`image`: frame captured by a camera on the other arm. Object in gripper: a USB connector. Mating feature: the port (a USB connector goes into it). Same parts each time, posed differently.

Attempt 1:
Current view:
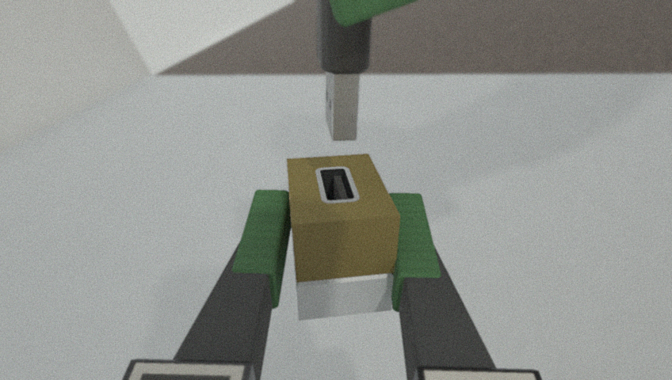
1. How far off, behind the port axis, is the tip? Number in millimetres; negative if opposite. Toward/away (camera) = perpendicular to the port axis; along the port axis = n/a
1.7
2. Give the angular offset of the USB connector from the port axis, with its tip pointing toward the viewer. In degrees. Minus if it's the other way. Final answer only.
0
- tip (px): [340, 129]

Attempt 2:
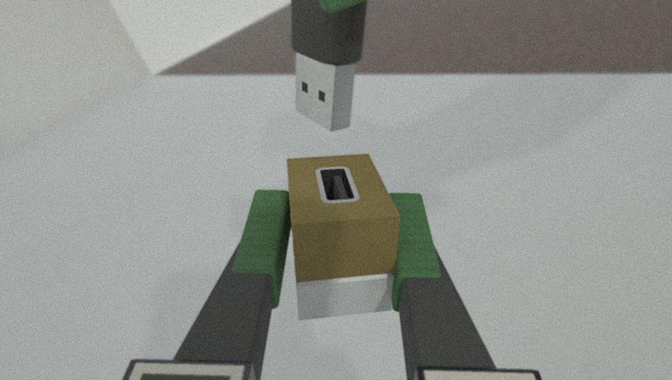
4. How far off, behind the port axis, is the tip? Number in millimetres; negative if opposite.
3.3
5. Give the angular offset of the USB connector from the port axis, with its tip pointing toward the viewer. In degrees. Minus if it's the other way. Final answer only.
-2
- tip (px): [321, 118]

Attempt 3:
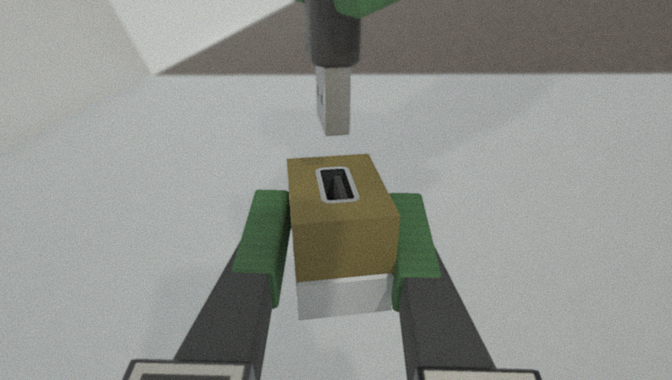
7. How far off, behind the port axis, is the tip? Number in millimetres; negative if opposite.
1.4
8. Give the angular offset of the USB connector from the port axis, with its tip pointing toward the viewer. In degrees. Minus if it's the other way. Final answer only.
0
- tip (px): [332, 124]

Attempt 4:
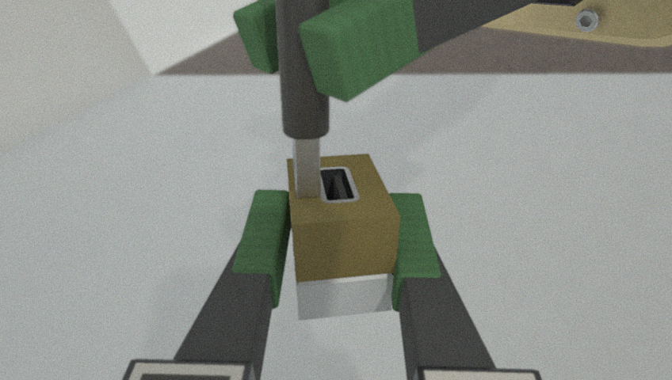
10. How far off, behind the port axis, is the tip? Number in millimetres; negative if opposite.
-0.2
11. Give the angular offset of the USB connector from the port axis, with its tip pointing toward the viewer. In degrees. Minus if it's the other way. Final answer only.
1
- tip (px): [306, 183]

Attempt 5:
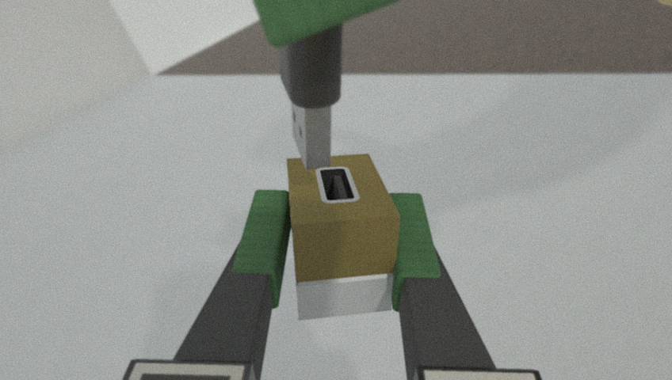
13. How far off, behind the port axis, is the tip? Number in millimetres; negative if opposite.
-2.6
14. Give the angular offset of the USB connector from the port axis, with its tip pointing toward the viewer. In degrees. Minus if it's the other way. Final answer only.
-9
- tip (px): [310, 150]

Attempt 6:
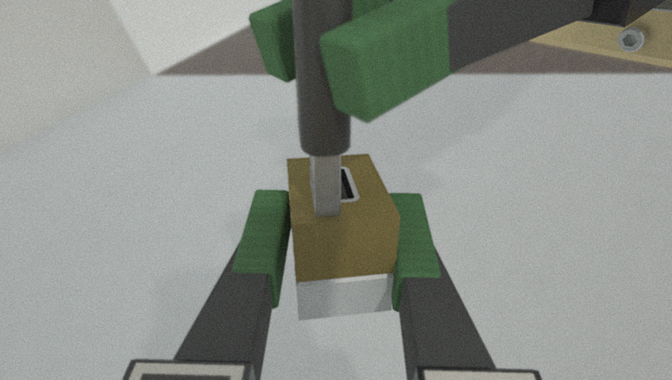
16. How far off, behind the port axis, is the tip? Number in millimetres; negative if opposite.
-6.4
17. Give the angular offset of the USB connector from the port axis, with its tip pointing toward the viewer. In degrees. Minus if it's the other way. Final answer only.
0
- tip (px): [324, 199]

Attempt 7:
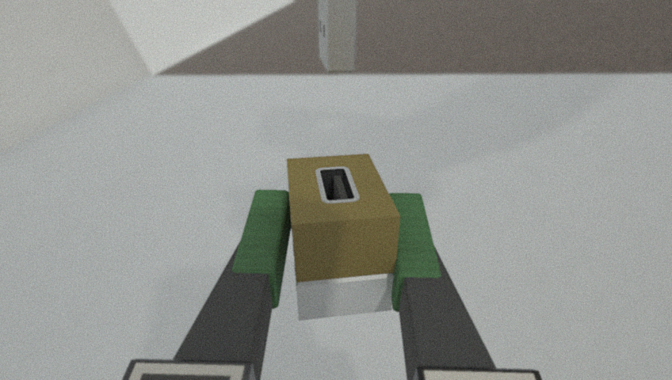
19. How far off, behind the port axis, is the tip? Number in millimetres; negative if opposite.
0.0
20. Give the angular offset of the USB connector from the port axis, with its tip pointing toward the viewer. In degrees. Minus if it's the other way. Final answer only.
0
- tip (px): [335, 63]
